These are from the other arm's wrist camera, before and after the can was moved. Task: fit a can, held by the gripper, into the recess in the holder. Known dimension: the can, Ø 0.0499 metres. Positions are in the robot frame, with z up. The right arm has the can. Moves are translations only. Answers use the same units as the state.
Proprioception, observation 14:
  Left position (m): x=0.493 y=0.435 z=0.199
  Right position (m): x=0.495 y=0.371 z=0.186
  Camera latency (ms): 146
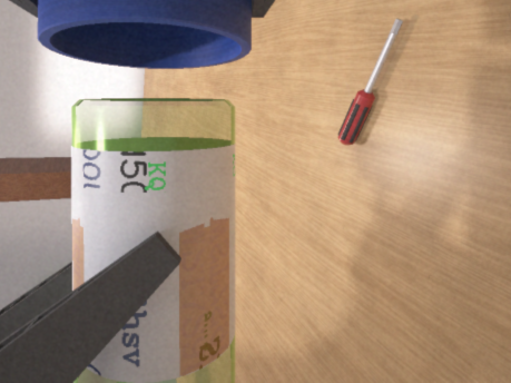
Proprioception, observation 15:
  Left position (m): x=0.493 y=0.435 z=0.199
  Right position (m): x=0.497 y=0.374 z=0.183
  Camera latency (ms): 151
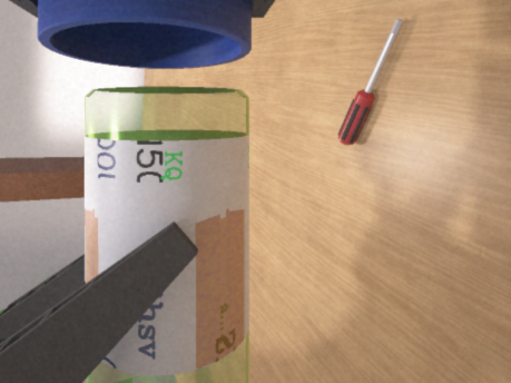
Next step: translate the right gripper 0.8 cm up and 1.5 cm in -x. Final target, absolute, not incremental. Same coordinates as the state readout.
x=0.482 y=0.374 z=0.191
